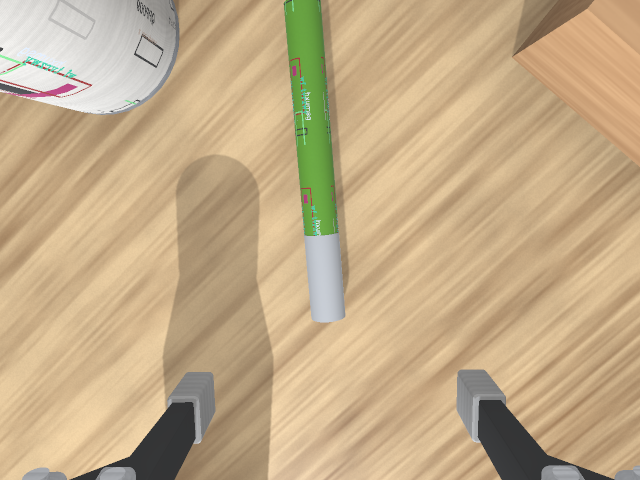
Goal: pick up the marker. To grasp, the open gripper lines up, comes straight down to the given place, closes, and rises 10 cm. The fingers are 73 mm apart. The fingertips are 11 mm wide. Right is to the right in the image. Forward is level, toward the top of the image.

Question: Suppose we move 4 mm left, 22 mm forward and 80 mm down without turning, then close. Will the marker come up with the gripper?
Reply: Yes.

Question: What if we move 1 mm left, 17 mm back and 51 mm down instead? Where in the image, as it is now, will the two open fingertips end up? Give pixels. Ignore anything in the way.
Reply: (245, 373) and (419, 372)

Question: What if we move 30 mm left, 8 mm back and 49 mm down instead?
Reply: (174, 353) and (349, 351)

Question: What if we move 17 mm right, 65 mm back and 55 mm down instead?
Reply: (289, 470) and (454, 470)
